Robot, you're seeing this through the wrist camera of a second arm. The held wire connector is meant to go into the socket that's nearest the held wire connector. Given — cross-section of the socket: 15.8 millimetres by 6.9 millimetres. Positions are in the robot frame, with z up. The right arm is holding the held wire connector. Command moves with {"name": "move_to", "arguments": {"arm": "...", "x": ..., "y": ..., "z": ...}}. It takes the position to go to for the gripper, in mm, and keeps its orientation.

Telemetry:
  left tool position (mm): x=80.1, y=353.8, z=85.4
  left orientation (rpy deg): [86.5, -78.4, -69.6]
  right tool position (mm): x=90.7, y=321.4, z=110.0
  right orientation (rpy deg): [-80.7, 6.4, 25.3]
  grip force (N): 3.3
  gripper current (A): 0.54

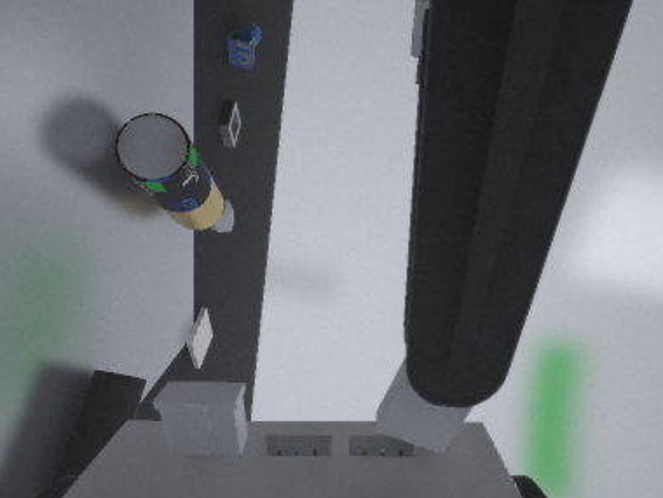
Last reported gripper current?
0.54 A
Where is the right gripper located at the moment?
x=90.7, y=321.4, z=110.0
